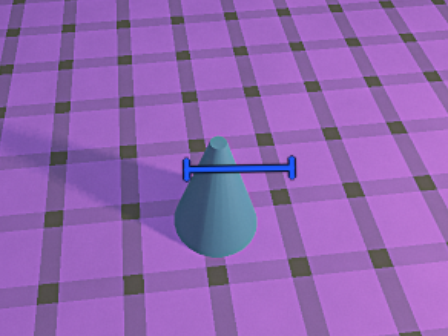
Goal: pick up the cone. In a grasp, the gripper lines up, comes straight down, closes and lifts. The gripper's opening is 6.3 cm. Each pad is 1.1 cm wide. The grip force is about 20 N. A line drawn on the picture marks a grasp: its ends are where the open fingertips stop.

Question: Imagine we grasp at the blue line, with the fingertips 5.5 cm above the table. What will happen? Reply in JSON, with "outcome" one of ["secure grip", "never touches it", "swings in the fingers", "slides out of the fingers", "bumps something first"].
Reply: {"outcome": "secure grip"}
